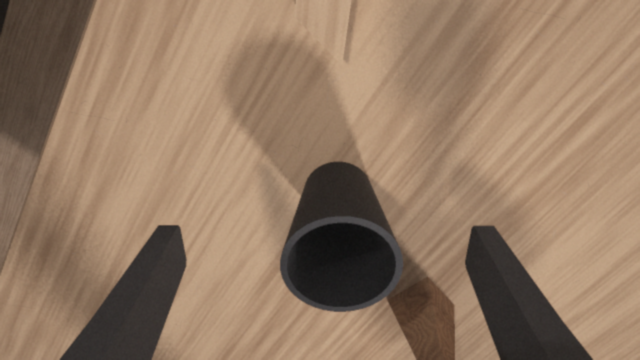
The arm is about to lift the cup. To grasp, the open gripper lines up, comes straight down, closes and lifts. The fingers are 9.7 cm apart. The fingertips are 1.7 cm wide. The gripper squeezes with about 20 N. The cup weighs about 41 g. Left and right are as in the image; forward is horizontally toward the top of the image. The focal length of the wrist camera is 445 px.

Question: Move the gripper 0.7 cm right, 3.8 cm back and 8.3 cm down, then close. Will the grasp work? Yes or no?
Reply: Yes
